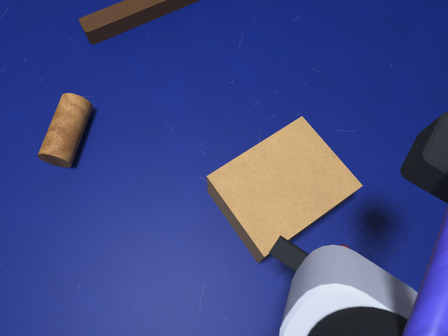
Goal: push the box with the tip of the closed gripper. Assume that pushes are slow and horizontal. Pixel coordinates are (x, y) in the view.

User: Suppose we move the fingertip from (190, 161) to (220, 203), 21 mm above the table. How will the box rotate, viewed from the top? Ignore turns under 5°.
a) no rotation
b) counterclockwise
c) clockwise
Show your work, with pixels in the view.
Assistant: In the view, it goes mostly down.
The center of mass is at (280, 189).
The push's line passes left of the center of mass.
Pushing down, left of the center of mass, turns it counterclockwise.
Answer: b
